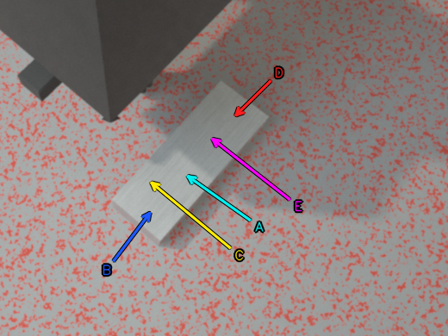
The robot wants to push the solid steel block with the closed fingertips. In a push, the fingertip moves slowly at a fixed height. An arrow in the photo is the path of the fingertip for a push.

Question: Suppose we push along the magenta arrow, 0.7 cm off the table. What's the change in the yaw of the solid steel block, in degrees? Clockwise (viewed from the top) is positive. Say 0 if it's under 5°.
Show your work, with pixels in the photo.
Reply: The push goes from (289, 199) to (212, 139).
In the photo, it goes mostly left.
The center of mass is at (190, 162).
The push's line passes above the center of mass.
Pushing left, above the center of mass, turns it counterclockwise.
Answer: -26
